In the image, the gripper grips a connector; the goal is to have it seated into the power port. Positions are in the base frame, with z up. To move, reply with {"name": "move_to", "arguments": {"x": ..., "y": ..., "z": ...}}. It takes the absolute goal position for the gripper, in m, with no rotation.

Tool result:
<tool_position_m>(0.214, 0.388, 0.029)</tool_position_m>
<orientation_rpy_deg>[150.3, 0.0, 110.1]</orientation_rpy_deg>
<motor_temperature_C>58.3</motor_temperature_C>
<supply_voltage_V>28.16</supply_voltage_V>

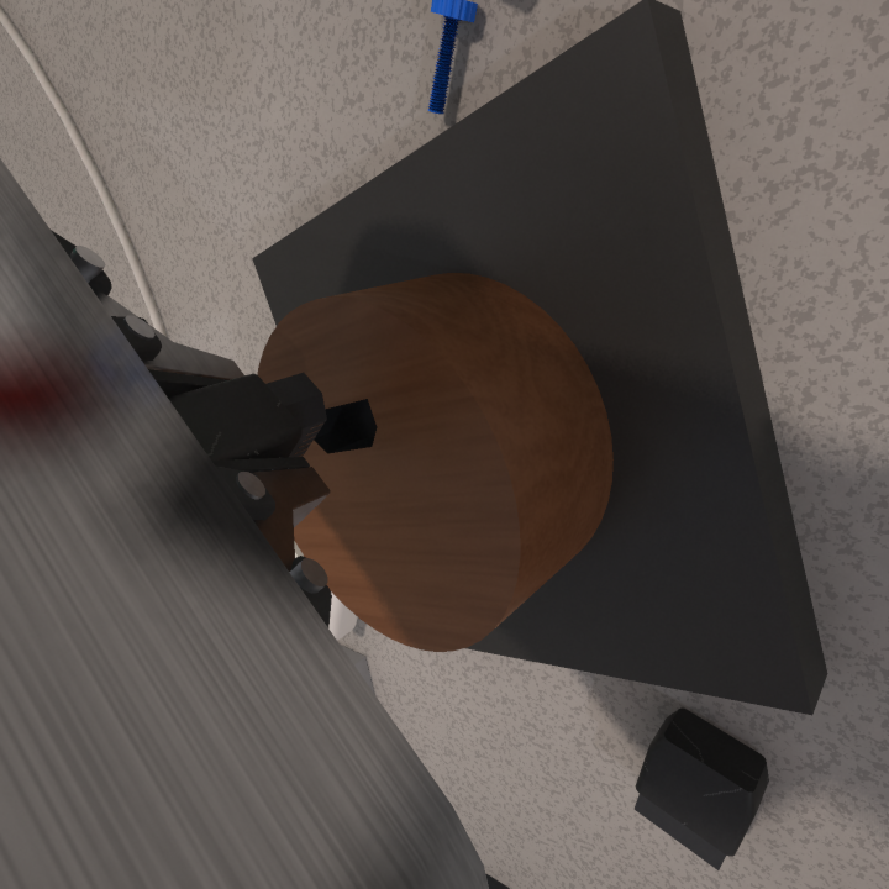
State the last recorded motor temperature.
58.3 C
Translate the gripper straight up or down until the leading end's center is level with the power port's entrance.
{"name": "move_to", "arguments": {"x": 0.214, "y": 0.388, "z": 0.017}}
